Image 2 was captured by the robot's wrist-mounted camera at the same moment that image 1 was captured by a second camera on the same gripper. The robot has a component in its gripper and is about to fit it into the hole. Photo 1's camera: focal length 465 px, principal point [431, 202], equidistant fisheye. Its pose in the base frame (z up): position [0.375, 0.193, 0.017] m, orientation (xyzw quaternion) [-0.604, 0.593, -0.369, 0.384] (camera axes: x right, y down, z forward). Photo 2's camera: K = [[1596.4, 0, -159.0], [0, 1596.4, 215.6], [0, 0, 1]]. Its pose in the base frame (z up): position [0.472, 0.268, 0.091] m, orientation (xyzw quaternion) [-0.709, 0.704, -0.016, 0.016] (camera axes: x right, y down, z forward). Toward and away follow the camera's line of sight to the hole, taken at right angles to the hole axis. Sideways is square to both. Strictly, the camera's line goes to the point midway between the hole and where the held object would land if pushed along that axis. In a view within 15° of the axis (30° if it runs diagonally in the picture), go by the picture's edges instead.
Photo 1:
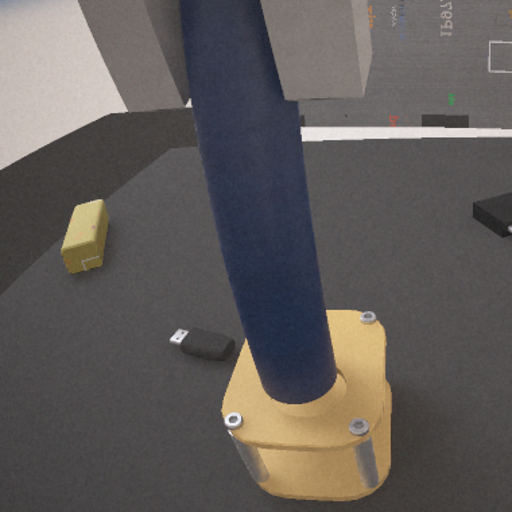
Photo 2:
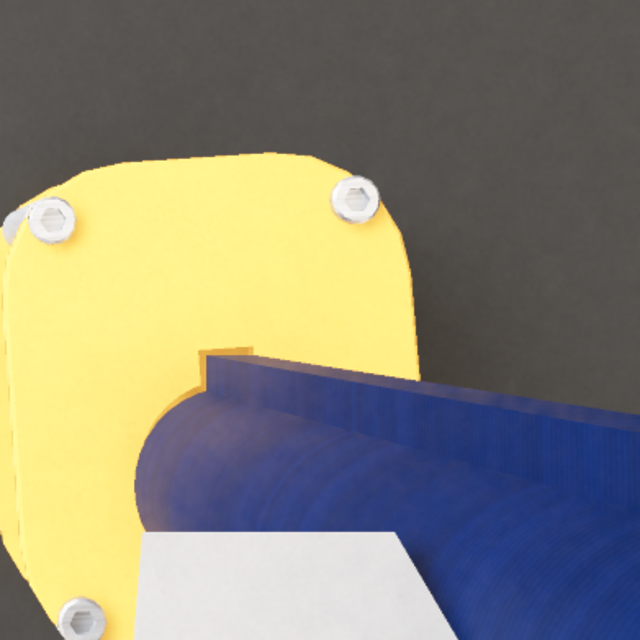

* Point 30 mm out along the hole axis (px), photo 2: [324, 520]
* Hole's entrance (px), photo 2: [235, 478]
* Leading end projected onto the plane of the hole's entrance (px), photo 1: [302, 387]
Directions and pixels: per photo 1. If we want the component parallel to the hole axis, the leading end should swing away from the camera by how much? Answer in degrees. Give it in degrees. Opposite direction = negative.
0
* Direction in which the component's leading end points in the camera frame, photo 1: [0.01, 0.90, 0.43]
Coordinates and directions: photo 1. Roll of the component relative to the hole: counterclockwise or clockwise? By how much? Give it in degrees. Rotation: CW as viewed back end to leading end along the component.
Clockwise, 4°
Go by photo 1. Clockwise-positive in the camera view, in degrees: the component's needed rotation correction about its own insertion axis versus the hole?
-4°
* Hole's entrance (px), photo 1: [308, 387]
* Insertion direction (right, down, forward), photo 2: [0.00, 0.05, 1.00]
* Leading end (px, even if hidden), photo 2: [230, 485]
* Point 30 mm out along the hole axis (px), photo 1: [285, 296]
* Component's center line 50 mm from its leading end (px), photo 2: [407, 574]
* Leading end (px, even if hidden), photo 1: [299, 378]
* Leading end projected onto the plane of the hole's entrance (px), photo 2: [221, 480]
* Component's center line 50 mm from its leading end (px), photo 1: [259, 199]
